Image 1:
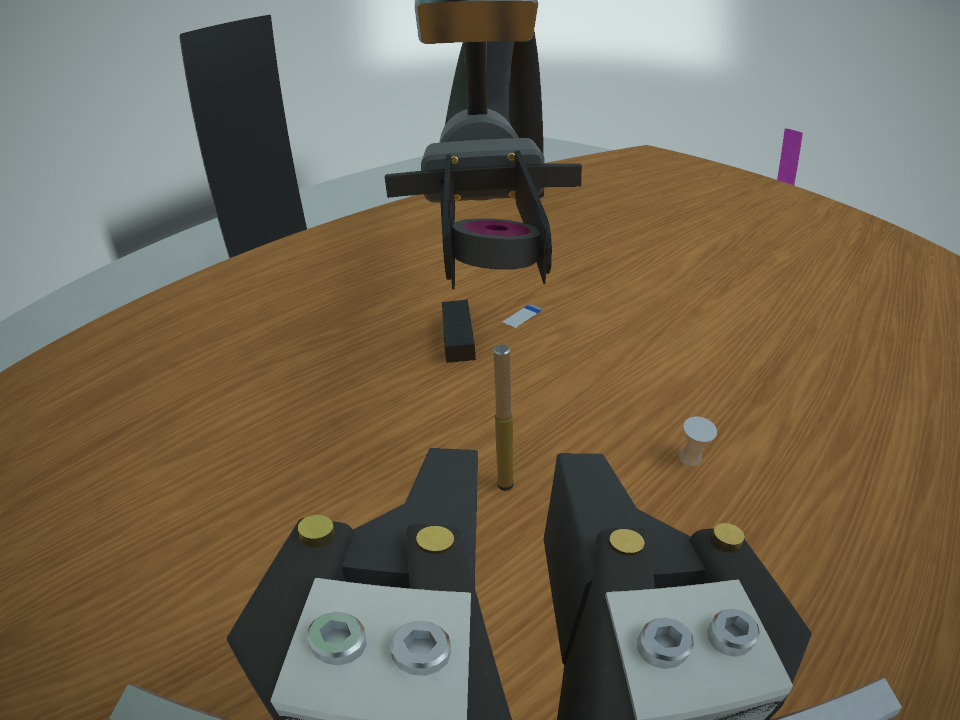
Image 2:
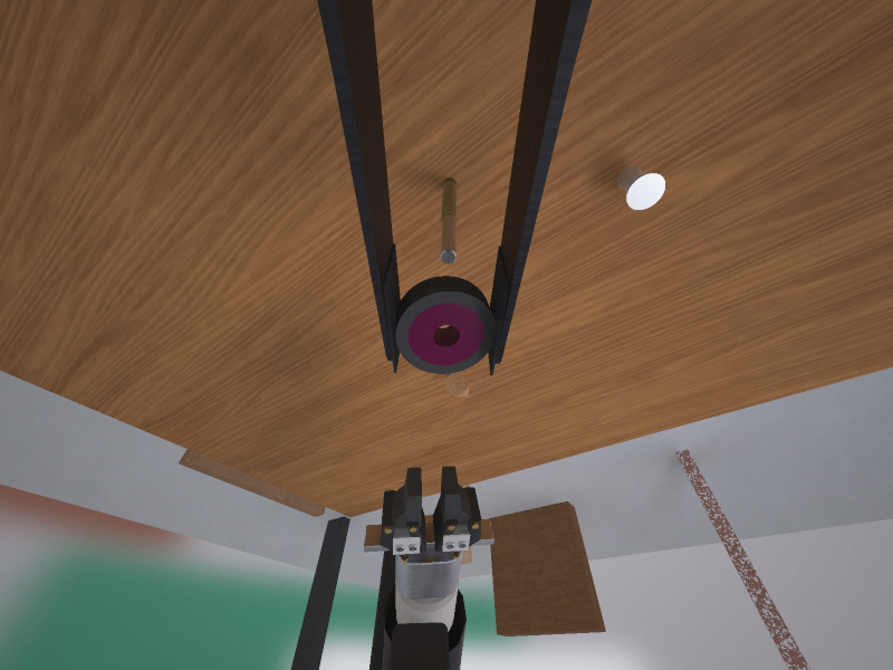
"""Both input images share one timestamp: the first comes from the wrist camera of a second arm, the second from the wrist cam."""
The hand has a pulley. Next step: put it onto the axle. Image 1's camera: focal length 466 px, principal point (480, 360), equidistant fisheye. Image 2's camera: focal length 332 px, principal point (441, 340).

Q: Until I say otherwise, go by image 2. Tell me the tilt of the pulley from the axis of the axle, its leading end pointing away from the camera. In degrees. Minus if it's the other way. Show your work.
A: If it were straight, the pulley would be seen about 39° from end-on
It's seen about 33° from end-on
Its tail end leans 39 - 33 = 6° toward the camera, so its leading end points away from the camera
=> 6
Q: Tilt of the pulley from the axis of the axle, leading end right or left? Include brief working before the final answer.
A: Leading end at (443, 317)
10 mm back along its center line: (445, 333)
If it were straight, that would be at (442, 335)
The difference has a component of 3.4 px right
At about 2.82 px/mm, that's 3.4 / 2.82 = 1.2 mm
Its tail end leans asin(1.2 / 10) = 7° that way, so its leading end points left
=> Left
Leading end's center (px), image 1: (494, 256)
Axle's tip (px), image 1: (501, 348)
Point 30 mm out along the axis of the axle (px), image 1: (499, 290)
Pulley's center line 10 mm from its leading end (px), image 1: (496, 232)
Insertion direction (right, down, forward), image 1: [0.05, 0.80, 0.60]
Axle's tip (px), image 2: (448, 257)
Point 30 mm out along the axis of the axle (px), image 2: (447, 294)
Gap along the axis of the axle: 45.8 mm
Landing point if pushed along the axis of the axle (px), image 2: (445, 256)
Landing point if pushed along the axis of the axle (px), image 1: (498, 348)
